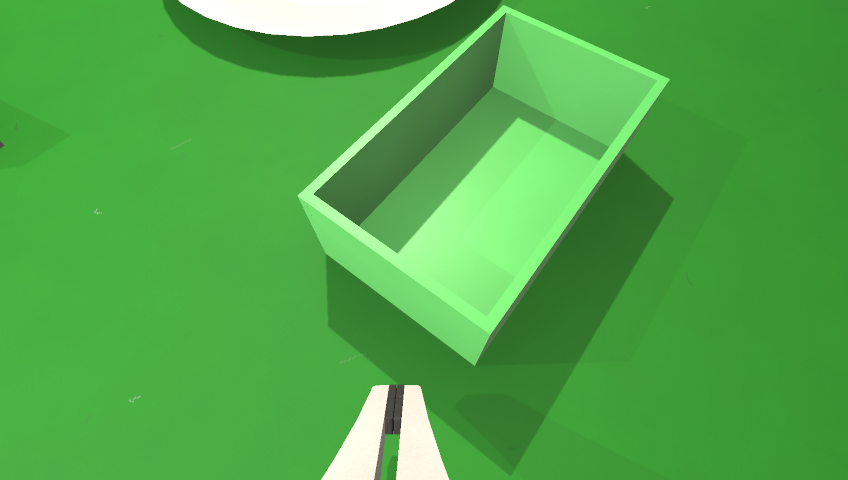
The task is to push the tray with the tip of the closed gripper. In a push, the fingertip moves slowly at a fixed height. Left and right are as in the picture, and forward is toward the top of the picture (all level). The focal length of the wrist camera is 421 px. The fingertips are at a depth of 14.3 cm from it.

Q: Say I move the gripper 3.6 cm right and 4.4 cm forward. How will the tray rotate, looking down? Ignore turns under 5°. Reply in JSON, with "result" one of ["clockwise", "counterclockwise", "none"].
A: {"result": "counterclockwise"}

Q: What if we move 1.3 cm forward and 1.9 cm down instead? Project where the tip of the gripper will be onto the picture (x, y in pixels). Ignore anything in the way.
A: (401, 364)

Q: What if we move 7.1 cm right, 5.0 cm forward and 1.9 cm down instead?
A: (567, 277)

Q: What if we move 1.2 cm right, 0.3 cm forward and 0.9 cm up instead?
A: (433, 376)
